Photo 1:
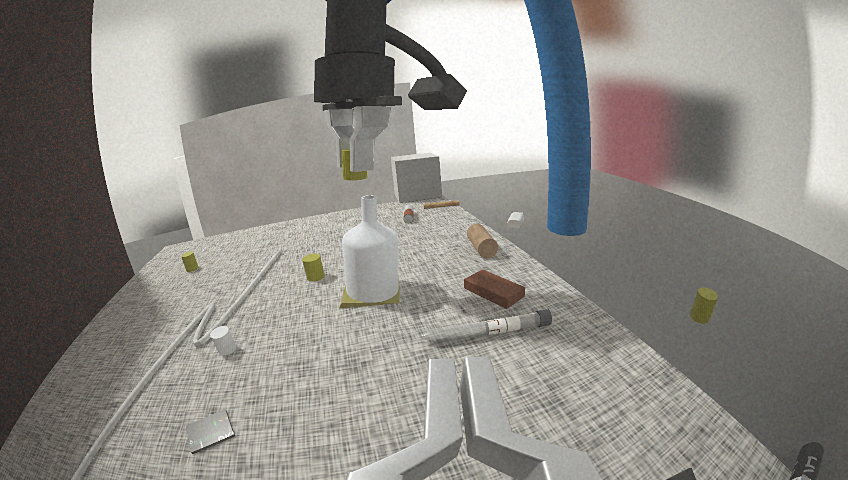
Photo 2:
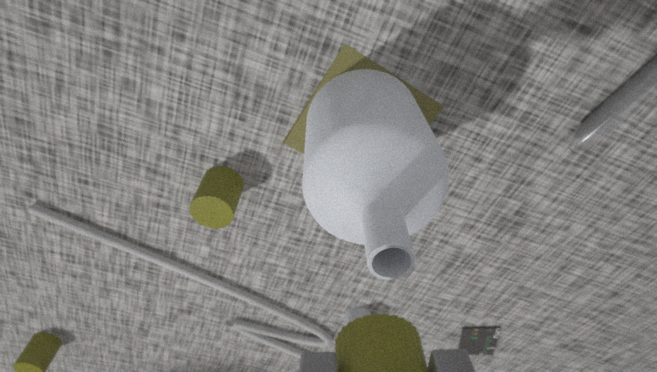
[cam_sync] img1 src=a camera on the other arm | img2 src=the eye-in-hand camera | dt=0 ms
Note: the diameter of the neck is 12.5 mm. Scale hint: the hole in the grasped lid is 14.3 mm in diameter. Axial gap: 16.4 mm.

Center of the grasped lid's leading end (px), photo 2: (377, 342)
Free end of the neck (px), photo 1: (368, 197)
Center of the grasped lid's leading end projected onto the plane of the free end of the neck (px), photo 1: (355, 197)
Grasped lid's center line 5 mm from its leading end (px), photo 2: (379, 361)
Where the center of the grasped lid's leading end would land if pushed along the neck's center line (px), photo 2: (370, 290)
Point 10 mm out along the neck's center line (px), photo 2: (397, 292)

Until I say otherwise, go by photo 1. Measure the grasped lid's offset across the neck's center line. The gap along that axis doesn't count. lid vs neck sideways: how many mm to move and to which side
10.9 mm, right

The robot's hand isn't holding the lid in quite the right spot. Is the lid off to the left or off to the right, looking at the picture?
It's off to the left.
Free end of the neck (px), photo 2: (391, 262)
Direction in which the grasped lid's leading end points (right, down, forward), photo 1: [-0.02, 0.93, 0.37]
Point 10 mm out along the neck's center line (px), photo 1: (368, 185)
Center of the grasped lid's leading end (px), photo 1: (355, 178)
